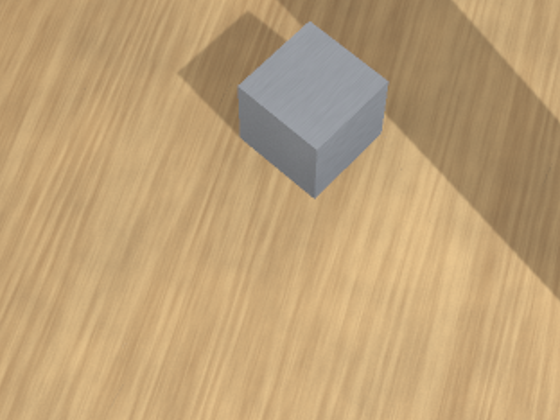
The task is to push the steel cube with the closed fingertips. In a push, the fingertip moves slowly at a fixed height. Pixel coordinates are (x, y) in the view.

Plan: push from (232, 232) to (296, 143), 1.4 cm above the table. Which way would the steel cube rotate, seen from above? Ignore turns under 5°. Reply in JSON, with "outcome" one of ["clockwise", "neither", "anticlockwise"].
{"outcome": "neither"}
